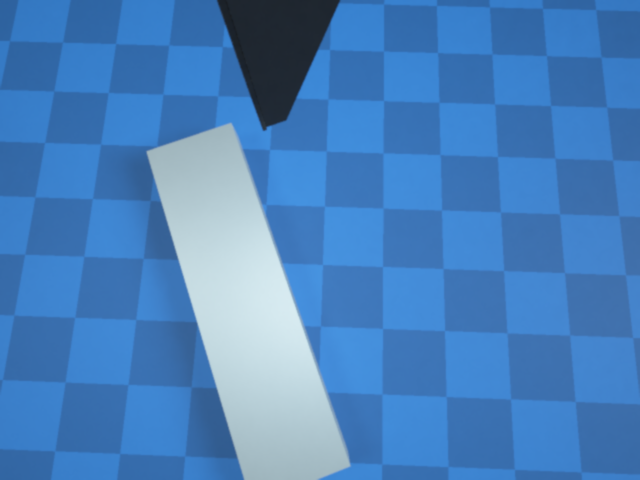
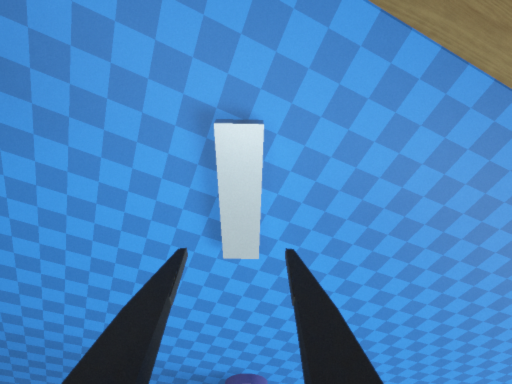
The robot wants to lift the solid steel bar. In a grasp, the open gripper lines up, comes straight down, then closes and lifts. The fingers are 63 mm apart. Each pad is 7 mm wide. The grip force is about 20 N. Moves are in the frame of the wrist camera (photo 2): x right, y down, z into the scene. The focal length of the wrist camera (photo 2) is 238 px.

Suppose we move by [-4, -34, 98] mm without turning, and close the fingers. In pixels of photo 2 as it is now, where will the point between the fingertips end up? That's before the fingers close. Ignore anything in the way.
[240, 196]

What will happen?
It's held firmly, and lifts cleanly.
